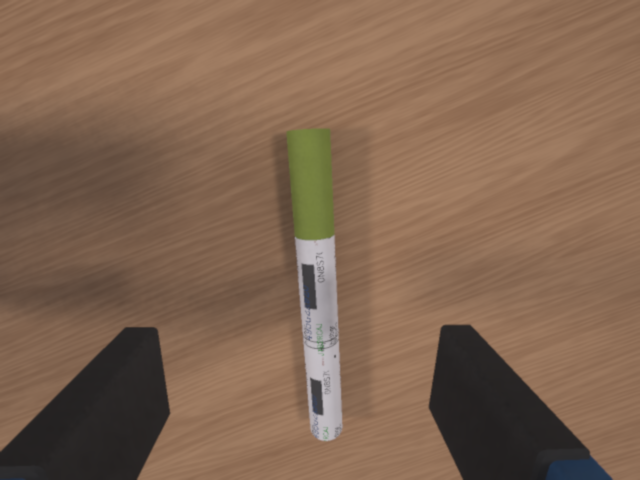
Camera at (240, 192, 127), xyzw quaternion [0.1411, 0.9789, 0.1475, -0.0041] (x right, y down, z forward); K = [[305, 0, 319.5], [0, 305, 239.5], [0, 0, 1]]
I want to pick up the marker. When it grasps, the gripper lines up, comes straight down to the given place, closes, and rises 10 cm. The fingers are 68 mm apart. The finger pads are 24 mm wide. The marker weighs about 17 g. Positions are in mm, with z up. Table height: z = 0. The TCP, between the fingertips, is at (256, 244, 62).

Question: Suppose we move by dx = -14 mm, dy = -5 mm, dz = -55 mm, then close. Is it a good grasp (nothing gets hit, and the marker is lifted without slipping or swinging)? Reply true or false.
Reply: true
